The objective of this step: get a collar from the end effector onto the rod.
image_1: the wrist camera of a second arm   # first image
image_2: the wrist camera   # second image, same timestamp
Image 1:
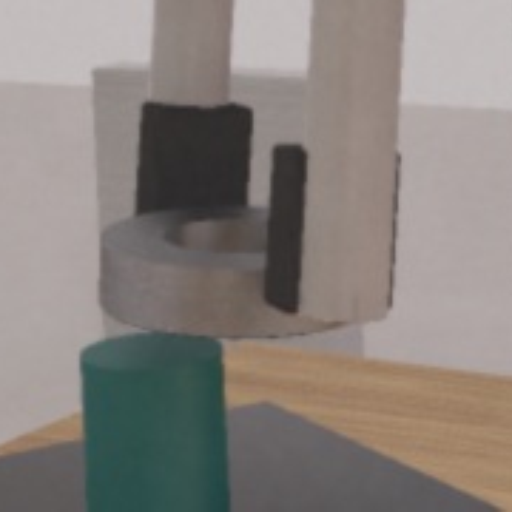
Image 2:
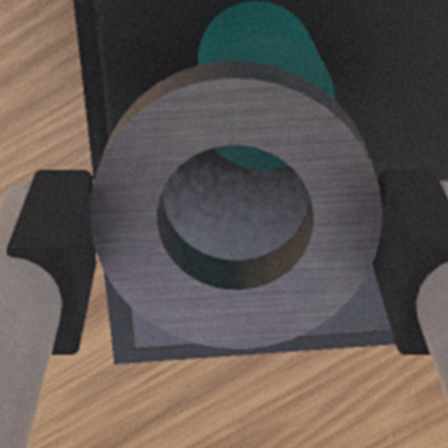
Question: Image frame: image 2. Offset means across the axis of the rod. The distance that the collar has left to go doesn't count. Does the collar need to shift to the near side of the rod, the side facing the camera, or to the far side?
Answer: near
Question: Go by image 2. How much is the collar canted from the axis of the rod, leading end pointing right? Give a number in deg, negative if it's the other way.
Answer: +2
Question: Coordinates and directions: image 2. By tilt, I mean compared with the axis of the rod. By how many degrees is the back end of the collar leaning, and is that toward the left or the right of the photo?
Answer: 2°, toward the left.
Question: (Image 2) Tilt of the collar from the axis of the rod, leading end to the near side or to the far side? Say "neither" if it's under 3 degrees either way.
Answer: neither
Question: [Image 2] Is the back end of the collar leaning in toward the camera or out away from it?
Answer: away
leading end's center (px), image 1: (237, 302)
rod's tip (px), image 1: (151, 350)
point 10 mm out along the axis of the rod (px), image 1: (147, 264)
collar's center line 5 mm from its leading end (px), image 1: (237, 259)
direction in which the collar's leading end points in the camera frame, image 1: [-0.01, 1.00, 0.02]
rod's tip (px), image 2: (265, 103)
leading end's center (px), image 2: (235, 192)
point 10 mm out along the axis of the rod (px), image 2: (270, 126)
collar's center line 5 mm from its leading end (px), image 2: (235, 209)
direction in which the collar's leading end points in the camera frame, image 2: [0.04, -0.28, 0.96]
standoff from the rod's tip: 5.0 mm
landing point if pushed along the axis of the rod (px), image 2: (234, 179)
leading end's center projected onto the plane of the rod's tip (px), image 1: (239, 344)
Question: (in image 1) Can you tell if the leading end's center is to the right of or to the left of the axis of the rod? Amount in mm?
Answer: 10.3 mm right
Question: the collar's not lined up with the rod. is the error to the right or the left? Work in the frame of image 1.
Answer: to the right
